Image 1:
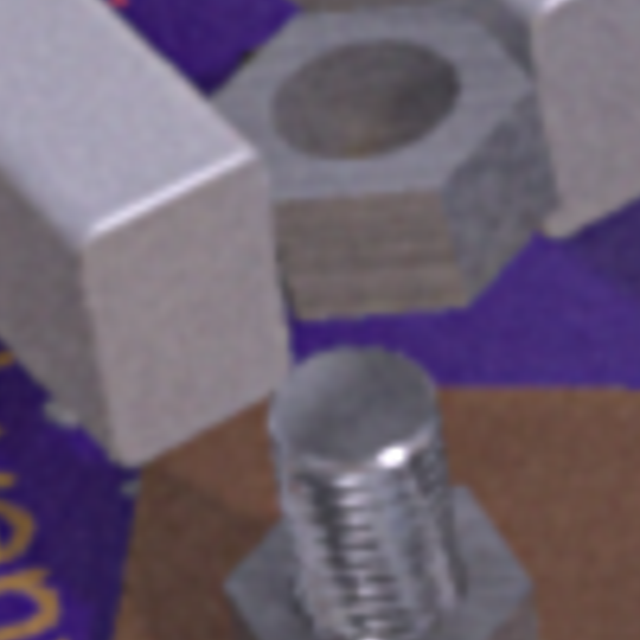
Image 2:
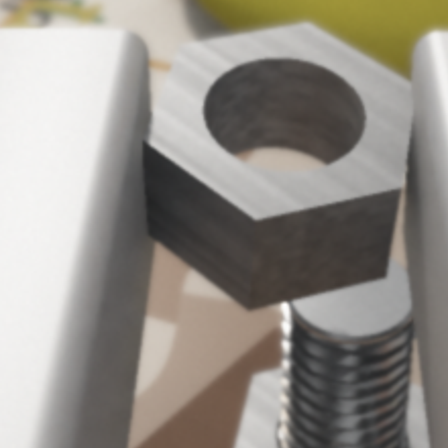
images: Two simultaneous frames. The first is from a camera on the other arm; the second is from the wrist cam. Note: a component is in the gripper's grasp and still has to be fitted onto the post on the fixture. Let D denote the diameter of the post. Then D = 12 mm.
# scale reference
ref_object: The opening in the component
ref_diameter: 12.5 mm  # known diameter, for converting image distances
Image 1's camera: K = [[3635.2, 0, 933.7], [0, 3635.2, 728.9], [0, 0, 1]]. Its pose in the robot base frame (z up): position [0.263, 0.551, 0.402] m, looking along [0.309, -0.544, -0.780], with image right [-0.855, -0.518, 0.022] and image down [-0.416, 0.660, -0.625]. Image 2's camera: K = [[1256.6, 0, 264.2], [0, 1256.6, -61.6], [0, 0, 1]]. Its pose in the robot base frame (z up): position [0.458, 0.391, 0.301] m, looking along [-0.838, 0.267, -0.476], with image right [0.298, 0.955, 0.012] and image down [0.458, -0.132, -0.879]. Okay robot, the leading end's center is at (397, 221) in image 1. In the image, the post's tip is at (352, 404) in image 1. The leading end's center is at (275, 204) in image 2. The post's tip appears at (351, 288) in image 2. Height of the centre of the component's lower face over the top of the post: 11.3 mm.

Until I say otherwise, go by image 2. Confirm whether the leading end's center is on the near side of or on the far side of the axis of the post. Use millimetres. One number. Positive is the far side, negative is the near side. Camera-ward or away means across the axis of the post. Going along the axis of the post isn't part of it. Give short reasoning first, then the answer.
Image 2: leading end at (275, 204), post at (351, 288)
Image 1: leading end at (397, 221), post at (352, 404)
Let g be the gap along the axis, d the offset away from image 2's camera, and s the offset to the right in image 2
s ≈ -6.6 mm
In image 2 it looks 6.1 mm out along the axis: 0.72 g + 0.69 d + 0.03 s = 6.1
In image 1 it looks 11.7 mm out along the axis: 0.7 g - 0.64 d - 0.32 s = 11.7
Solving: g = 11.3 mm, d = -2.6 mm
=> -2.6
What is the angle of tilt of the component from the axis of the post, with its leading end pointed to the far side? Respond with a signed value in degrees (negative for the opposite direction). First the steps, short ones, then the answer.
If it were straight, the component would be seen about 50° from end-on
It's seen about 43° from end-on
Its upper end leans 50 - 43 = 7° to the near side, so its leading end points to the far side
=> 7
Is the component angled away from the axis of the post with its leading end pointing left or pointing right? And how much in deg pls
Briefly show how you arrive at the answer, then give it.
Leading end at (275, 204)
10 mm back along its center line: (284, 113)
If it were straight, that would be at (277, 102)
The difference has a component of 7.3 px right
At about 13.06 px/mm, that's 7.3 / 13.06 = 0.6 mm
Its upper end leans asin(0.6 / 10) = 3° that way, so its leading end points left
=> Left, 3°
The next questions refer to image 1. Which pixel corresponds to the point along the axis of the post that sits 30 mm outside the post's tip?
(302, 66)
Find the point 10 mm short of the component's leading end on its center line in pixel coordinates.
(365, 101)
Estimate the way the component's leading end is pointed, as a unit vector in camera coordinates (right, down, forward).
[0.10, 0.67, 0.74]
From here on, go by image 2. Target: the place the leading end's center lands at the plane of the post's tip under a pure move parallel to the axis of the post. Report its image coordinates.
(273, 307)
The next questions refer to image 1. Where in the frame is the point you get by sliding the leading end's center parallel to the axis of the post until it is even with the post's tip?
(412, 340)
